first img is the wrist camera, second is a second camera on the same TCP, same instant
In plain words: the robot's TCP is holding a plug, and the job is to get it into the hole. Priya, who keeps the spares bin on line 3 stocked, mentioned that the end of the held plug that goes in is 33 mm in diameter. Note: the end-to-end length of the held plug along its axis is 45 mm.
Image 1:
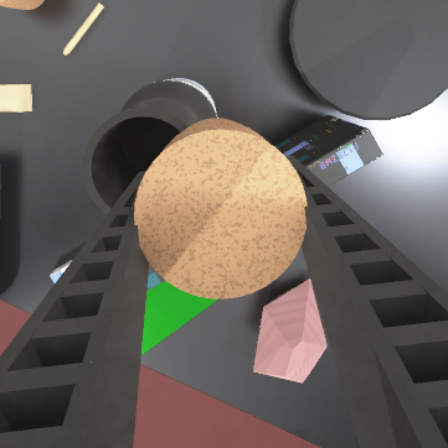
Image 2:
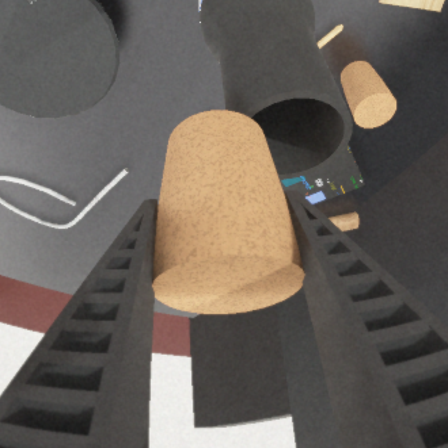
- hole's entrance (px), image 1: x=143, y=168
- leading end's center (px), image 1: x=216, y=162
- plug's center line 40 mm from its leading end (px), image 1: x=220, y=206
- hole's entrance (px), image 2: x=292, y=139
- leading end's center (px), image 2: x=216, y=146
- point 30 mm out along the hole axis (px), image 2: x=313, y=222
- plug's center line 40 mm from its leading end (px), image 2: x=227, y=269
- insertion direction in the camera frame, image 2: [-0.07, -0.69, 0.72]
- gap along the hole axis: 1.2 mm
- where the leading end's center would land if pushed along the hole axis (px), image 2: x=216, y=143
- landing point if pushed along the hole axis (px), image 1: x=216, y=162
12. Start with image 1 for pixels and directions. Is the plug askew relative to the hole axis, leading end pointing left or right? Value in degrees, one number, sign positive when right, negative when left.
0.0
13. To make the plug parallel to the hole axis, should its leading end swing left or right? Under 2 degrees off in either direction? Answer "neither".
neither
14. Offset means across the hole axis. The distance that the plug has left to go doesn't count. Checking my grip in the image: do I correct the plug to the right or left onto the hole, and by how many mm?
Left, 23.1 mm
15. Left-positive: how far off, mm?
-23.1 mm
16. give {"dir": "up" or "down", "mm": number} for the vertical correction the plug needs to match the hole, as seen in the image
{"dir": "down", "mm": 1.9}
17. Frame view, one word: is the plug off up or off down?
up
